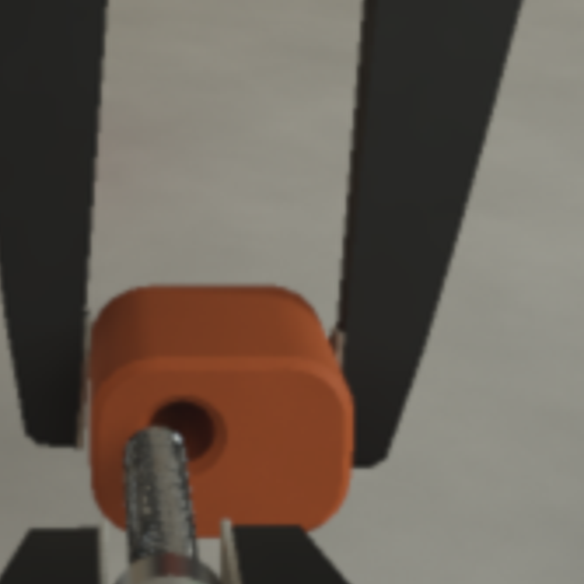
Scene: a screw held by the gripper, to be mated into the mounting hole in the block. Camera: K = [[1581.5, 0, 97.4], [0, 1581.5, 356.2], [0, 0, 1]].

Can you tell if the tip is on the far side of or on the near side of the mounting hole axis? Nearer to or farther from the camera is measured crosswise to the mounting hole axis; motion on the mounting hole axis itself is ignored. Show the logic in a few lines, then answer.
Tip at (153, 453), mounting hole at (181, 436)
Gap along the axis ≈ 2.3 mm
Pushed straight in, it lands at (153, 446)
Its miss has a component of 6.2 px to the far side
Scale that way ≈ 7.15 px/mm
Offset = 6.2 / 7.15 = 0.9 mm
So: far side

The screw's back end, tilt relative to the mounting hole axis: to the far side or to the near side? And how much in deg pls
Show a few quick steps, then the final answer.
Tip at (153, 453)
30 mm back along its center line: (164, 568)
If it were straight, that would be at (164, 568)
The difference has a component of 0.0 px to the far side
At about 8.13 px/mm, that's 0.0 / 8.13 = 0.0 mm
Its back end leans asin(0.0 / 30) = 0° that way
So: 0°

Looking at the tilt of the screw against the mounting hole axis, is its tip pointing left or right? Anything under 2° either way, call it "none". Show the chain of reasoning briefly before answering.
Tip at (153, 453)
30 mm back along its center line: (164, 568)
If it were straight, that would be at (164, 568)
The difference has a component of 0.0 px right
At about 9.2 px/mm, that's 0.0 / 9.2 = 0.0 mm
Its back end leans asin(0.0 / 30) = 0° that way
So: none
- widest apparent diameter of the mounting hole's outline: 68 px
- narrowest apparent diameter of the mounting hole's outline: 62 px
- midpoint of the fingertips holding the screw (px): (164, 551)
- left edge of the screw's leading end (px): (123, 457)
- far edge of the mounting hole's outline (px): (185, 467)
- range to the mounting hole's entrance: 20.2 cm
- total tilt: 0°
